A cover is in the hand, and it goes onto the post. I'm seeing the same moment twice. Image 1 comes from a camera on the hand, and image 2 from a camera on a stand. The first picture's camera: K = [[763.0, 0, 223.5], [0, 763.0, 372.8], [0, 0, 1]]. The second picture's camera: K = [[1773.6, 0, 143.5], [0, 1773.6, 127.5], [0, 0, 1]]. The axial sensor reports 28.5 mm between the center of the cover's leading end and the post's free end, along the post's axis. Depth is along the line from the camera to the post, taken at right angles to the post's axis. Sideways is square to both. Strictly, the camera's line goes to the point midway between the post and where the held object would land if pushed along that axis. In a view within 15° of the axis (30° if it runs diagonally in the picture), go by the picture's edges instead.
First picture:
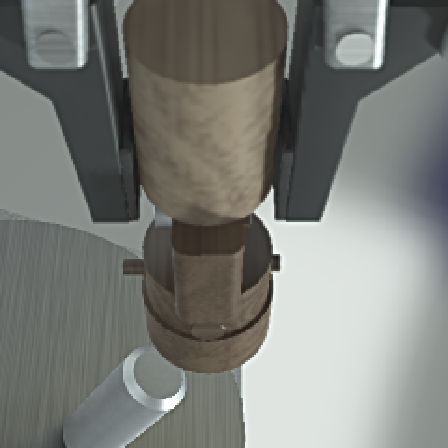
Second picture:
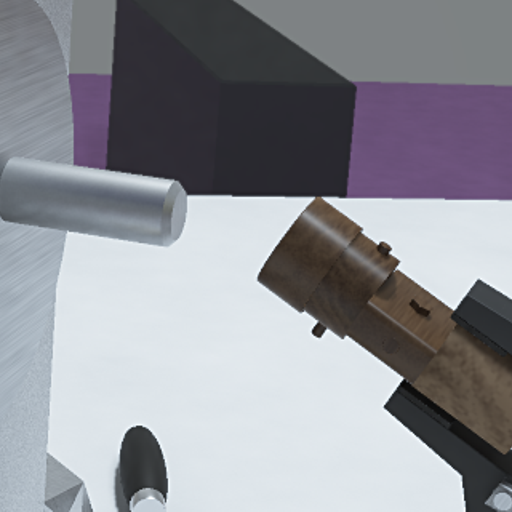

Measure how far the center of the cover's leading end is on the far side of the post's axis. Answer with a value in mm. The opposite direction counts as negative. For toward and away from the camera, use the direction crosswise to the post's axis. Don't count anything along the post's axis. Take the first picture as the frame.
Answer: -0.8
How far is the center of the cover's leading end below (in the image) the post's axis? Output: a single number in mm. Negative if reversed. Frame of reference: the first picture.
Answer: -1.3
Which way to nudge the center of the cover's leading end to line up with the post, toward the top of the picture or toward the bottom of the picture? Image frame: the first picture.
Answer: down
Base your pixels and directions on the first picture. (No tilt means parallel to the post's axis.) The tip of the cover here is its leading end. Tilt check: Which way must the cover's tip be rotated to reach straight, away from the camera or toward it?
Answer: The tip must be rotated 18° toward the camera.
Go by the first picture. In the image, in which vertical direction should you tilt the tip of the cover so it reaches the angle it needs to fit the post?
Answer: Up
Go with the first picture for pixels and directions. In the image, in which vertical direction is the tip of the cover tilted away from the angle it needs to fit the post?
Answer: Down
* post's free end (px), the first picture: (158, 374)
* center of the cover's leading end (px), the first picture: (208, 320)
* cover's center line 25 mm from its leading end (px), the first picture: (207, 249)
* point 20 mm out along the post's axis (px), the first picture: (196, 339)
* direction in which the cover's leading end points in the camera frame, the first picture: [-0.01, 0.47, 0.89]
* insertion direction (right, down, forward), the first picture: [-0.49, 0.39, 0.78]
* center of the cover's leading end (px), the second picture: (287, 238)
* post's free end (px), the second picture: (179, 215)
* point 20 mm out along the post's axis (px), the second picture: (255, 226)
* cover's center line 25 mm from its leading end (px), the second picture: (369, 298)
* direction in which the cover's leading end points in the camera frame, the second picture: [-0.79, -0.58, 0.19]
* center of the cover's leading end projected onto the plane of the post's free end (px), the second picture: (178, 221)
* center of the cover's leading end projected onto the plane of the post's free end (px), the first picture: (152, 372)
